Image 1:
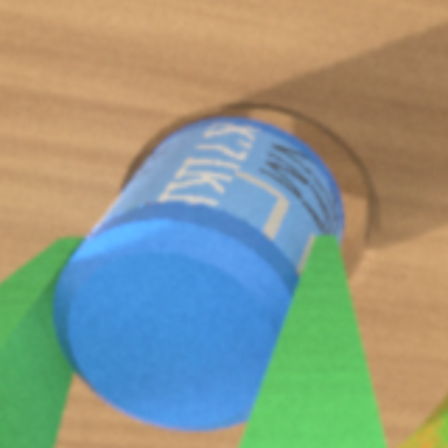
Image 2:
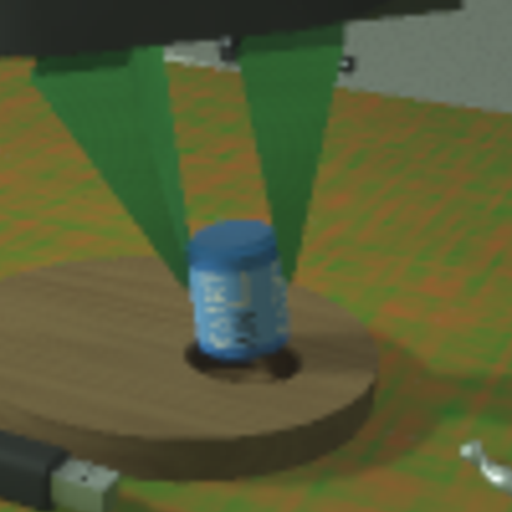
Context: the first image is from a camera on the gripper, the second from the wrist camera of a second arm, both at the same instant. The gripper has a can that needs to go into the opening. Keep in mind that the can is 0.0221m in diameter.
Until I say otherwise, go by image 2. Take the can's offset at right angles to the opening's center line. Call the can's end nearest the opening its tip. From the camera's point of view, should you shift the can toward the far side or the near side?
The near side
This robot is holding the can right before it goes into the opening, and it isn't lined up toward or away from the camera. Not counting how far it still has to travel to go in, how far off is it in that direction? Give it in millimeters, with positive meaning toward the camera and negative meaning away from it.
-3.3 mm
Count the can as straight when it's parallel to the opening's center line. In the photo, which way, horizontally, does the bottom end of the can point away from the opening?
Right
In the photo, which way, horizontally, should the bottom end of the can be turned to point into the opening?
Left
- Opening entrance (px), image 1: (251, 225)
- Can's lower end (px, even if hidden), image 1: (246, 205)
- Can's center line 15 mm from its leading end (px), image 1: (212, 268)
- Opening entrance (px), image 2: (243, 357)
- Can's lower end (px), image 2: (245, 345)
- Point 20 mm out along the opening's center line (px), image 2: (250, 280)
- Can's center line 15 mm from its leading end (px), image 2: (238, 288)
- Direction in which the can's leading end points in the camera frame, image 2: [0.16, 0.89, 0.42]
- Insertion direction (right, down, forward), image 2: [-0.03, 0.90, 0.44]
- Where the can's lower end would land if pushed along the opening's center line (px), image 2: (244, 352)
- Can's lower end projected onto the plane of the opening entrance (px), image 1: (247, 198)
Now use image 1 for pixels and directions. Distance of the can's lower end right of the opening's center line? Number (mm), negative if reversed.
-0.7
